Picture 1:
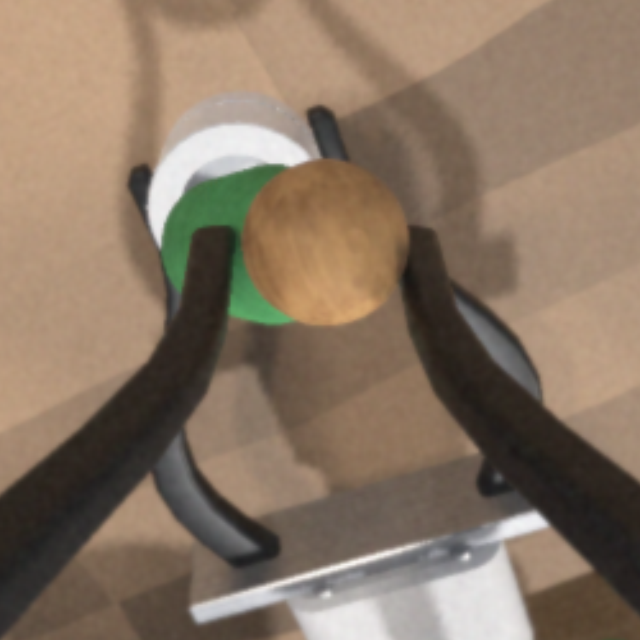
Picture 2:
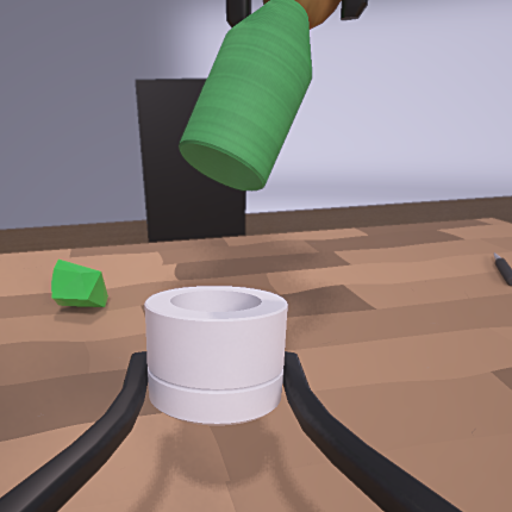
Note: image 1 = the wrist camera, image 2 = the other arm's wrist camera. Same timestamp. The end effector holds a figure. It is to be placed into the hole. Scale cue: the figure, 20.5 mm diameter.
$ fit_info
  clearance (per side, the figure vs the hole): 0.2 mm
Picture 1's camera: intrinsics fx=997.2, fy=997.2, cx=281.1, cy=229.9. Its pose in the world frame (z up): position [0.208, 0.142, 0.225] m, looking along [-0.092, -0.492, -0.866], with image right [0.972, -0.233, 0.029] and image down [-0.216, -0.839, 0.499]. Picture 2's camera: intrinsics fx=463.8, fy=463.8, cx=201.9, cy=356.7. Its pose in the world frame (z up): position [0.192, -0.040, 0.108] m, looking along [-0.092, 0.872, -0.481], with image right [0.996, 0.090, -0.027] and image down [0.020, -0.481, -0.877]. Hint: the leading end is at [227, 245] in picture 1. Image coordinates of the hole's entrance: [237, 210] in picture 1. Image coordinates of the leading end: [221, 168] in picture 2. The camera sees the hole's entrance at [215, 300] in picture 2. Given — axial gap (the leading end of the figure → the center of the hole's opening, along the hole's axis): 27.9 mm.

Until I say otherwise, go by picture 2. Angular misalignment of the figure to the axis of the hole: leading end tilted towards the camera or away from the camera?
Towards
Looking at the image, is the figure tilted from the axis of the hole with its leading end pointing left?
Yes
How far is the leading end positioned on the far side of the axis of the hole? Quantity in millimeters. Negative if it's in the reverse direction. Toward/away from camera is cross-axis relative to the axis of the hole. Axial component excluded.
4.7
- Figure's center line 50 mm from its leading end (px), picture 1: [350, 241]
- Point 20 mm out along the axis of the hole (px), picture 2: [216, 208]
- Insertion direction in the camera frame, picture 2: [0.00, 0.94, 0.35]
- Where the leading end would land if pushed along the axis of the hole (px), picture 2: [219, 295]
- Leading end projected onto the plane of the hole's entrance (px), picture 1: [234, 184]
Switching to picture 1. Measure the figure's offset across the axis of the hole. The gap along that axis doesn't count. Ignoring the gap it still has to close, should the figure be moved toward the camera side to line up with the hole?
No
